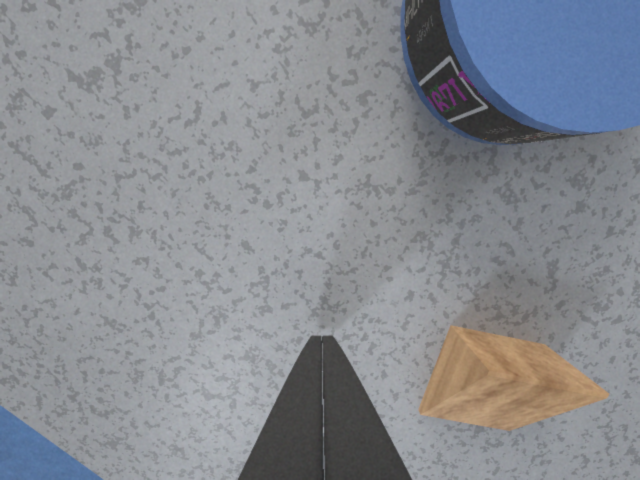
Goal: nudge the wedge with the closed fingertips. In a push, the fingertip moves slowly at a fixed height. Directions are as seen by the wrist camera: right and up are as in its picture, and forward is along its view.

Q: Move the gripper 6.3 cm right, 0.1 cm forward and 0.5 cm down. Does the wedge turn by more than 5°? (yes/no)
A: yes

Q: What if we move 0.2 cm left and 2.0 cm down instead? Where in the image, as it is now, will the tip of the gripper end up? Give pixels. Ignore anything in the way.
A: (318, 388)

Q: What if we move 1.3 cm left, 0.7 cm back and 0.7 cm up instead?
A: (291, 331)

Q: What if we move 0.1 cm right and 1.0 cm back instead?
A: (323, 350)

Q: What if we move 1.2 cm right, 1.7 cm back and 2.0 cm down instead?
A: (355, 410)
